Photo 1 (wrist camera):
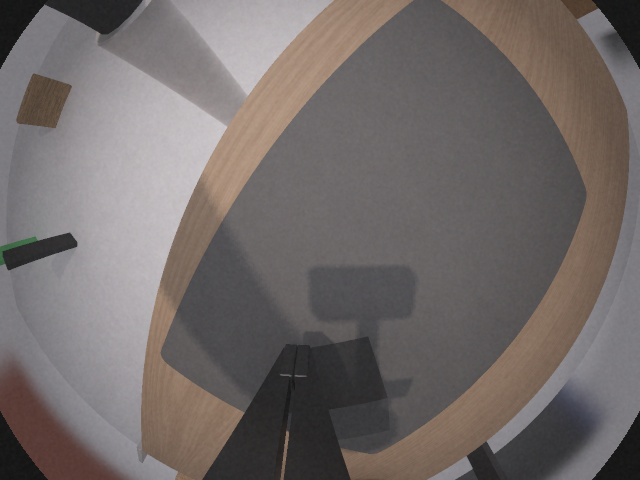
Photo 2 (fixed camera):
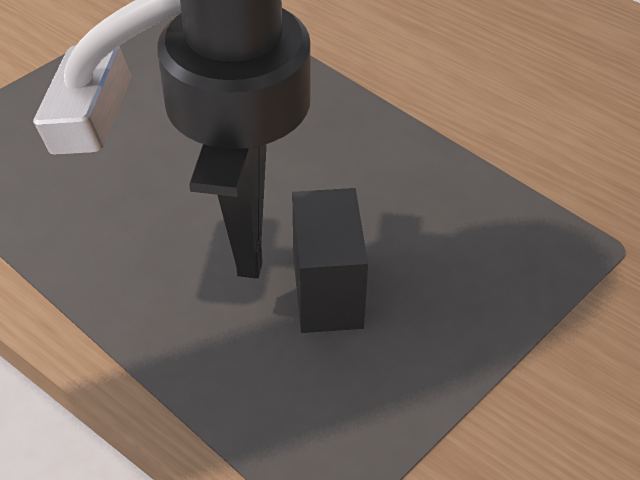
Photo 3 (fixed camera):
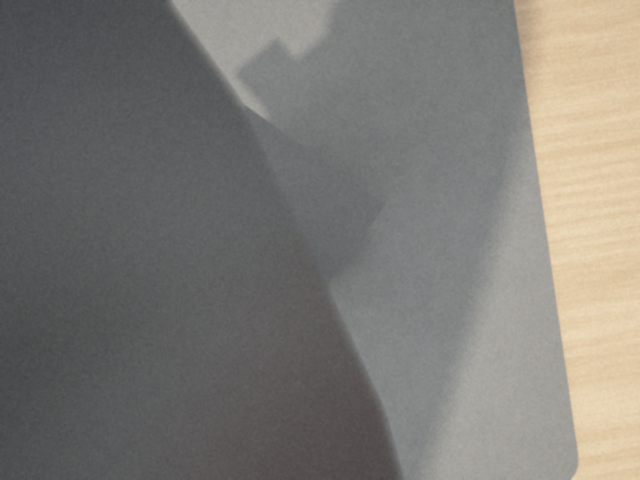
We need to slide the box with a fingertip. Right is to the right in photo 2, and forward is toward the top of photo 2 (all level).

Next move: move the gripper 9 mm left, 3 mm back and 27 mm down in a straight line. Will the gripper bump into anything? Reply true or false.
false
